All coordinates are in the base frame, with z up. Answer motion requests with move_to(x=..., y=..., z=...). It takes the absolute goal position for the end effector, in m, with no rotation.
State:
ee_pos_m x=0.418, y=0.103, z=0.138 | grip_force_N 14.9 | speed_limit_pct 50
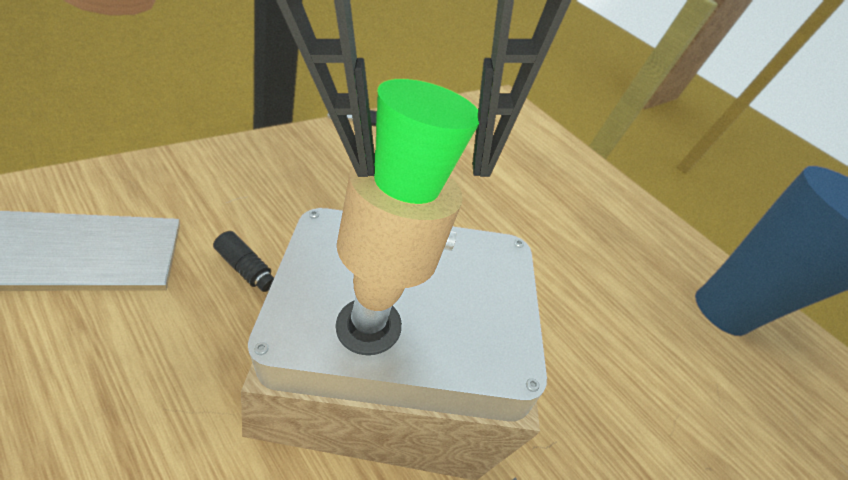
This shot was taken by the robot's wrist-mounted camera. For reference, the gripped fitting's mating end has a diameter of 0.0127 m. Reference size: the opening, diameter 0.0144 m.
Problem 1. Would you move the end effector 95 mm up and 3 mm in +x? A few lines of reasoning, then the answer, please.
Now at x=0.418, y=0.103, z=0.138
Move by x=0.003, y=0.000, z=0.095
x: 0.418 + 0.003 = 0.421
y: 0.103 + 0.000 = 0.103
z: 0.138 + 0.095 = 0.233
So: move_to(x=0.421, y=0.103, z=0.233)
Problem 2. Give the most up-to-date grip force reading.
14.9 N
